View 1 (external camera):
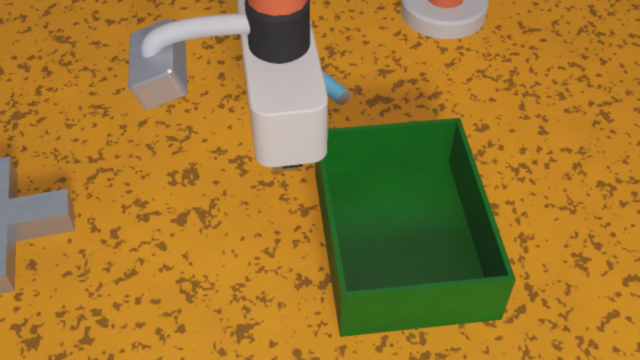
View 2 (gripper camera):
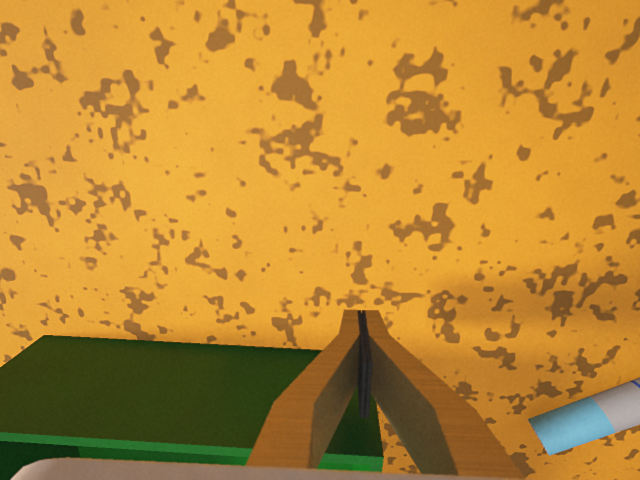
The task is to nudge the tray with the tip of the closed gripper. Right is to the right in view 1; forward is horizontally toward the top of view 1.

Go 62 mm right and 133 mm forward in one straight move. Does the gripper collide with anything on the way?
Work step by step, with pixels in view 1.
Path of the gripper's tip: (285, 165) to (355, 60)
Height above the table: 22 mm to 22 mm
After 25 mm, a finger hits the tray at (314, 131).
Answer: Yes
